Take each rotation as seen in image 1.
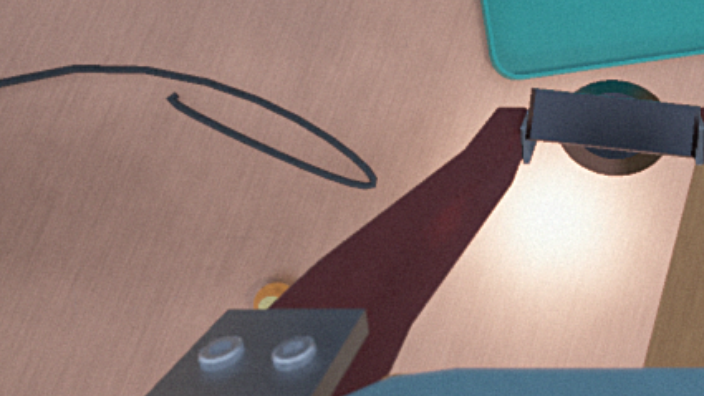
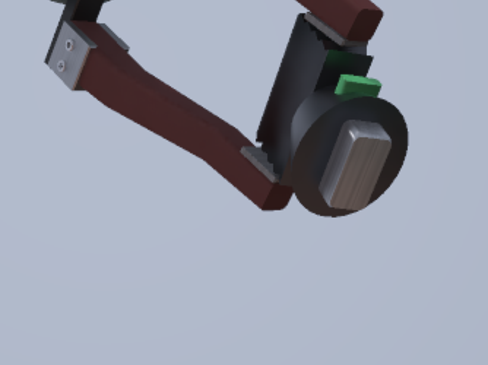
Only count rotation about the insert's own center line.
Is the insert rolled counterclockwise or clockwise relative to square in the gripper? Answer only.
clockwise

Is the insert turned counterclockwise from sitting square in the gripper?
no
